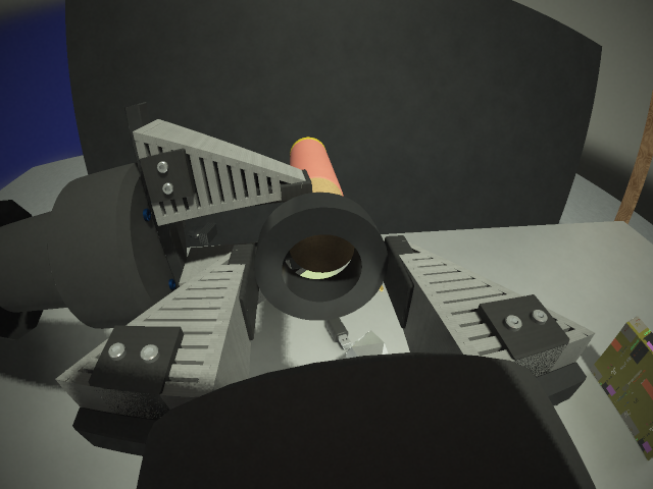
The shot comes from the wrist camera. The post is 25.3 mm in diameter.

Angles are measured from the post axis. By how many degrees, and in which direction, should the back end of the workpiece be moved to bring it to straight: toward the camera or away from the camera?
2°, away from the camera
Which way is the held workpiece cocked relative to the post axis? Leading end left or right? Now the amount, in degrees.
Left, 1°
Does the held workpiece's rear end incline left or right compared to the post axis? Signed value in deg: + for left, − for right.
-1
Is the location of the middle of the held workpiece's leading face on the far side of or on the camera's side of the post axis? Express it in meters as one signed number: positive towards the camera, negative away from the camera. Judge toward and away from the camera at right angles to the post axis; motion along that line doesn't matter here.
-0.0001
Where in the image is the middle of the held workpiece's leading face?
(318, 249)
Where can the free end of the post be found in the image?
(323, 244)
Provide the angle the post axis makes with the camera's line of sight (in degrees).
32°
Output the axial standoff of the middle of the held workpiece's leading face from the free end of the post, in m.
0.0026 m
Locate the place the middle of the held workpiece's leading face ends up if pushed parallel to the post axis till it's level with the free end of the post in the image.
(318, 245)
